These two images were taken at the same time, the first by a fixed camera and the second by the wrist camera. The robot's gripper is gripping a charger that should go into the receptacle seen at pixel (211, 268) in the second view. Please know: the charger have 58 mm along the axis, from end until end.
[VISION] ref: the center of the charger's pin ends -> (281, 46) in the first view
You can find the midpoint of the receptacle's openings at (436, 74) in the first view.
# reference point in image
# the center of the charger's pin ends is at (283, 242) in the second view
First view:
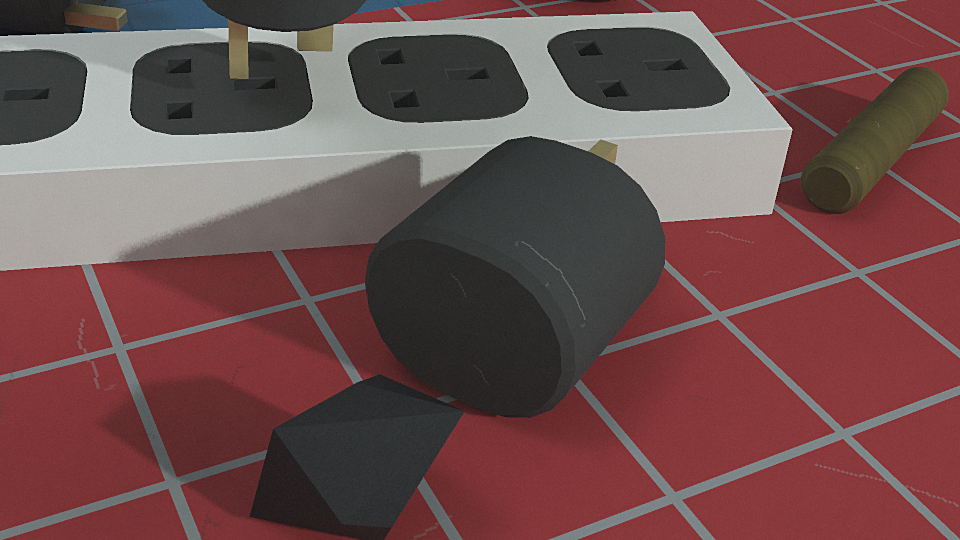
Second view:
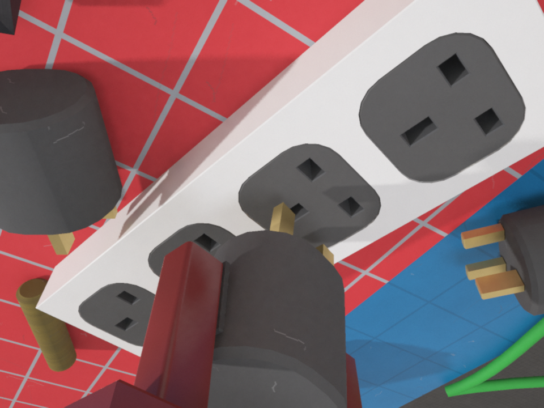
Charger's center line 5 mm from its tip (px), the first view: (281, 27)
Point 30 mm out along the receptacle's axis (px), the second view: (203, 335)
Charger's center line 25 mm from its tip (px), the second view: (275, 298)
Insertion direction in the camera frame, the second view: [0.00, -0.66, 0.75]
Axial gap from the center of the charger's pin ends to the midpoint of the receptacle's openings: 8 mm
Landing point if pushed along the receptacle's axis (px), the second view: (282, 226)
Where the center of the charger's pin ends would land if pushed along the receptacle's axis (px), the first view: (283, 78)
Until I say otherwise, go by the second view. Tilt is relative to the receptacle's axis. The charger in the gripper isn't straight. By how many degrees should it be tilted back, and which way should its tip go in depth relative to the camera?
3°, tip toward the camera
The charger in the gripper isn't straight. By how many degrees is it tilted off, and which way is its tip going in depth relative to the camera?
3°, tip away from the camera
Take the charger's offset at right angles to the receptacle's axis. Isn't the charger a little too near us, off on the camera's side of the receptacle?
Yes
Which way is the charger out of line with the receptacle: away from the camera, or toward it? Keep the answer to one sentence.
It is out of line toward the camera.
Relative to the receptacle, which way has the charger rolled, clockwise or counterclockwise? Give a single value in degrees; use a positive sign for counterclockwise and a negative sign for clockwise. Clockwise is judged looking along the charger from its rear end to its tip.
-3
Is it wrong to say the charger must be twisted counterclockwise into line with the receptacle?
No
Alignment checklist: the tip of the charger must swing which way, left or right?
left
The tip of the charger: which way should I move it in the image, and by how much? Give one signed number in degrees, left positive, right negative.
7°
